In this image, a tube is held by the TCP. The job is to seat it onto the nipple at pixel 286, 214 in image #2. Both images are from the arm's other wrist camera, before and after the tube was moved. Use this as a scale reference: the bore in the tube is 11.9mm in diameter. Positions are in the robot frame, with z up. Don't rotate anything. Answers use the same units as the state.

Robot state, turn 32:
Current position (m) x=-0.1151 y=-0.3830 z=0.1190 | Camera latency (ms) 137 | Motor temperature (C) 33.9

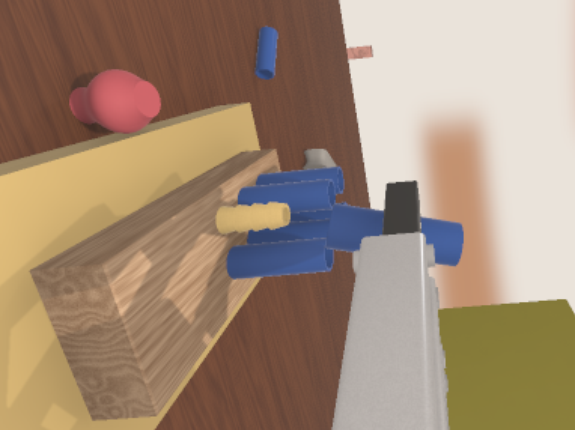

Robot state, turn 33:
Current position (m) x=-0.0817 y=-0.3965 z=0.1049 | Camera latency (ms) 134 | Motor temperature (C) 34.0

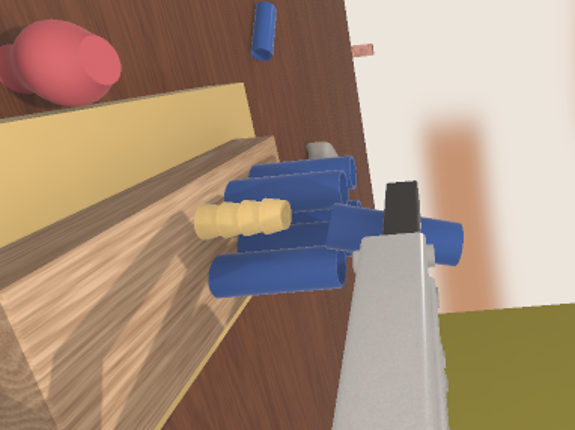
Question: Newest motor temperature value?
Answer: 34.0 C

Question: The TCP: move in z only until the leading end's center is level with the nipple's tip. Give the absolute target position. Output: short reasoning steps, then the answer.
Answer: Now at x=-0.0817 y=-0.3965 z=0.1049
Move by x=0.0000 y=0.0000 z=-0.0140
x: -0.0817 + 0.0000 = -0.0817
y: -0.3965 + 0.0000 = -0.3965
z: 0.1049 - 0.0140 = 0.0909
So: x=-0.0817 y=-0.3965 z=0.0909

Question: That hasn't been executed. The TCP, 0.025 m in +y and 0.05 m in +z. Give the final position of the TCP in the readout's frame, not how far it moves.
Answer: x=-0.0817 y=-0.3715 z=0.1549
